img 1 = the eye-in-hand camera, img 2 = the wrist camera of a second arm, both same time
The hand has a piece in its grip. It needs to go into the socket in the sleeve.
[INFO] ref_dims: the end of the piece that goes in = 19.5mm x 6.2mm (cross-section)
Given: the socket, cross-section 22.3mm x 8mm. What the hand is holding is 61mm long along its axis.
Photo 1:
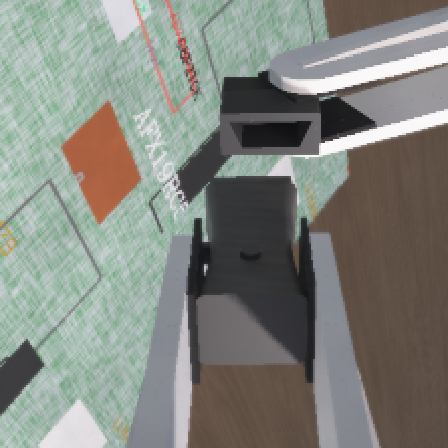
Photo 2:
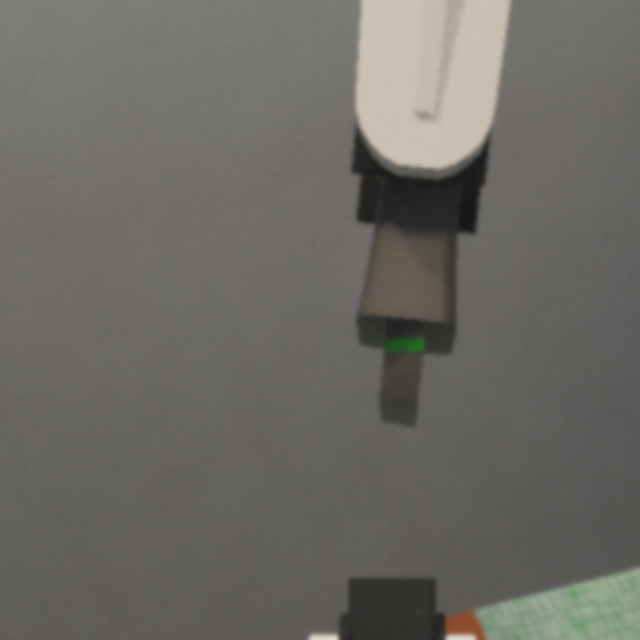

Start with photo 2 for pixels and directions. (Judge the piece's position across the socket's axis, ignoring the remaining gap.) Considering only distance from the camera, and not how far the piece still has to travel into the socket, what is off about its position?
It is too far from the camera
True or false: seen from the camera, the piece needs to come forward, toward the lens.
True
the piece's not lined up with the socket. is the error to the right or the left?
to the right
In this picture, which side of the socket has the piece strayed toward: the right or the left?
It has strayed toward the right.
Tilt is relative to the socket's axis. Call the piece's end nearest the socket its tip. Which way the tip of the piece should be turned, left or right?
It should be turned to the right.
